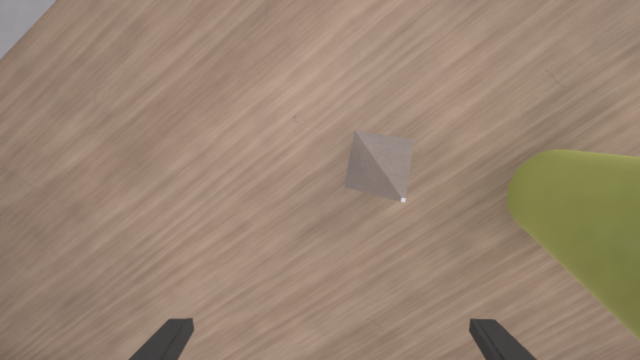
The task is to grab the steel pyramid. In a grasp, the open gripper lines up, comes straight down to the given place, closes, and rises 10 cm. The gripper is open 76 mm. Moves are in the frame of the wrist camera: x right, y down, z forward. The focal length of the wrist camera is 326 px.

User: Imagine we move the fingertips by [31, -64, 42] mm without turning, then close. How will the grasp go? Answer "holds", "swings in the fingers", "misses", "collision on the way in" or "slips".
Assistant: misses

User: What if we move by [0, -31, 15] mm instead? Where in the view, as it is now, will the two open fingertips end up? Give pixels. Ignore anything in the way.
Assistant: [211, 207] and [448, 205]
